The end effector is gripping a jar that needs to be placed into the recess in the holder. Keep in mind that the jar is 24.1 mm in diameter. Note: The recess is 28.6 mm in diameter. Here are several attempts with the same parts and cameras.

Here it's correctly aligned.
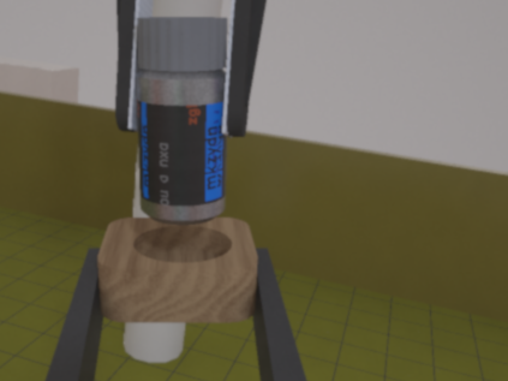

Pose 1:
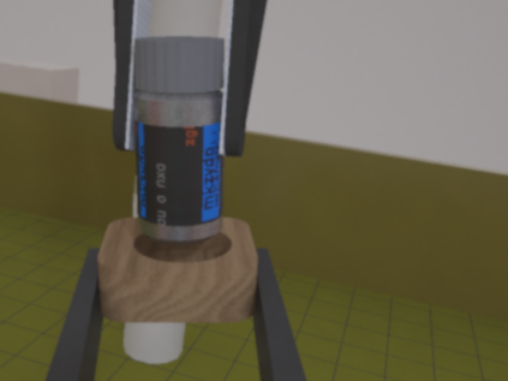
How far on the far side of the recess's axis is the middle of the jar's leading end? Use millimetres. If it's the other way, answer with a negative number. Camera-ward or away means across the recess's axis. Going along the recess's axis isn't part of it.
-1.9
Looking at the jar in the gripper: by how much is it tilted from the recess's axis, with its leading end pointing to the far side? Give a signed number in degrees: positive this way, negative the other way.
0
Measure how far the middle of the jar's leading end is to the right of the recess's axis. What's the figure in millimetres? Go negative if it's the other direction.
-0.7
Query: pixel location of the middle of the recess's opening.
[182, 242]

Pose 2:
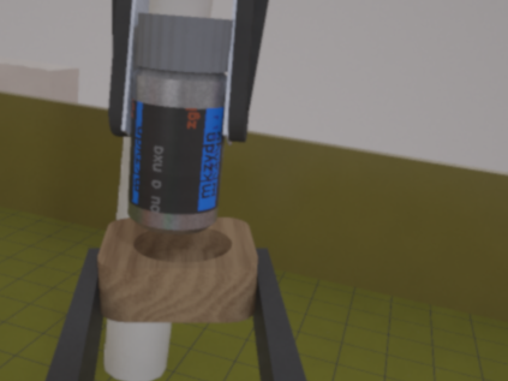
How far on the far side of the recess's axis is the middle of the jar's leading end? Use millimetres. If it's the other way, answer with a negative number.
-9.2
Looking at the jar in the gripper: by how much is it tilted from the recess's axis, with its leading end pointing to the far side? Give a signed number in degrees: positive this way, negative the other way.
-1
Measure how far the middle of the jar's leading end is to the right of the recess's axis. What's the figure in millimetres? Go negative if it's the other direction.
-3.0
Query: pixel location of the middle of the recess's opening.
[182, 242]

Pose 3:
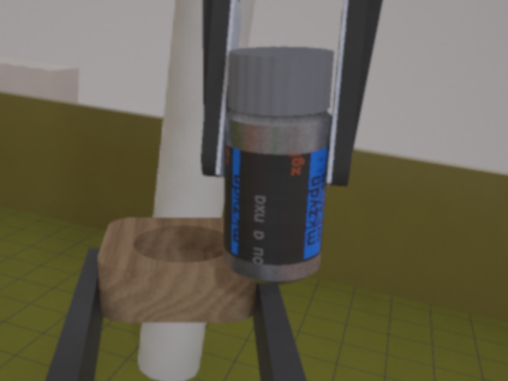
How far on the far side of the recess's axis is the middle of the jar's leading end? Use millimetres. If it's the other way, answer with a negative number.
-21.3
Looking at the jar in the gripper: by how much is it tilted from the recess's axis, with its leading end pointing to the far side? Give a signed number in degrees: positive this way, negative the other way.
1
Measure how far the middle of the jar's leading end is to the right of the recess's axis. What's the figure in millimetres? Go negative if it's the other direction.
23.9
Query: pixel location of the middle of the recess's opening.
[182, 242]

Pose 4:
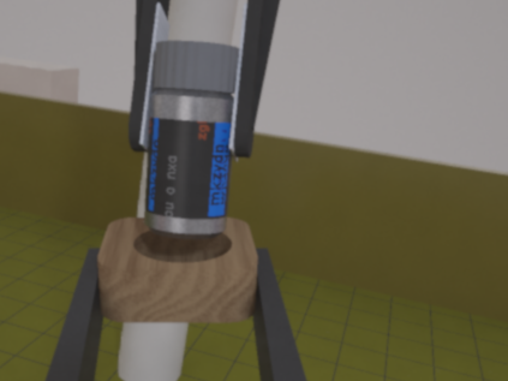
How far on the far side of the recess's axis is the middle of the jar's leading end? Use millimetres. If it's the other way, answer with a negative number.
2.5
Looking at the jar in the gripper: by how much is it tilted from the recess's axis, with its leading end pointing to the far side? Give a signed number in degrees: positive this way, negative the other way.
-10
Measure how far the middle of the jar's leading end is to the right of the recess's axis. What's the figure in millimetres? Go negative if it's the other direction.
0.5
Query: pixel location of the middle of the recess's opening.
[182, 242]

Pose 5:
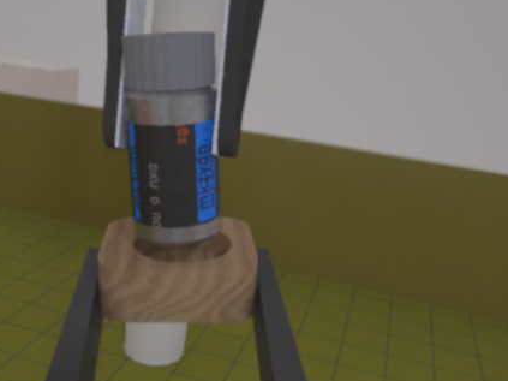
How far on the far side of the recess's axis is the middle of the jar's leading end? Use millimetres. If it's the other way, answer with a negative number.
-6.6
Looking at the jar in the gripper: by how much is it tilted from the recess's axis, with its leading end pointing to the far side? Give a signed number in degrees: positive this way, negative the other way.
0
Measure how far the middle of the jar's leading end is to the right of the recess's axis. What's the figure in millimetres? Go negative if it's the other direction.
-1.4
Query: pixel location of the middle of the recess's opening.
[182, 242]

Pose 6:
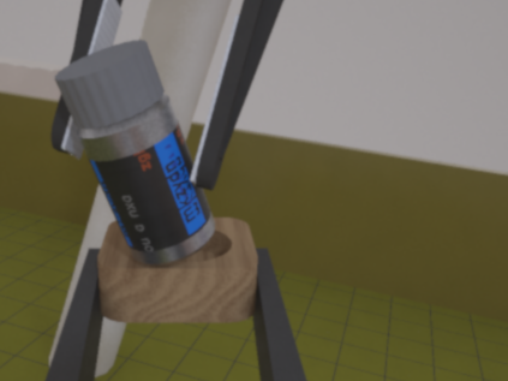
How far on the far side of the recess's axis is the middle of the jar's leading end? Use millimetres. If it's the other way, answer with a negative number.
-9.9
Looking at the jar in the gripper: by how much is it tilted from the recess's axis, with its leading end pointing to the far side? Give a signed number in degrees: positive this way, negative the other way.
9
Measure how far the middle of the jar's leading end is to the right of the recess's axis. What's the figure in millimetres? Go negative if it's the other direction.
-2.1
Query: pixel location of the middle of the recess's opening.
[182, 242]

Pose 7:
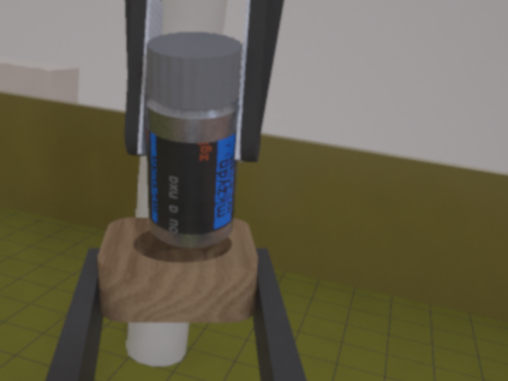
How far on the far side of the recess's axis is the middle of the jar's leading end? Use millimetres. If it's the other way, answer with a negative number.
-1.3
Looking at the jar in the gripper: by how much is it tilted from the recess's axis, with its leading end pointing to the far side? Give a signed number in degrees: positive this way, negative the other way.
12
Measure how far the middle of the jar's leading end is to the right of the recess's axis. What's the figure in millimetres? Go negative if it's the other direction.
2.4
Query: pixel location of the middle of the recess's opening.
[182, 242]
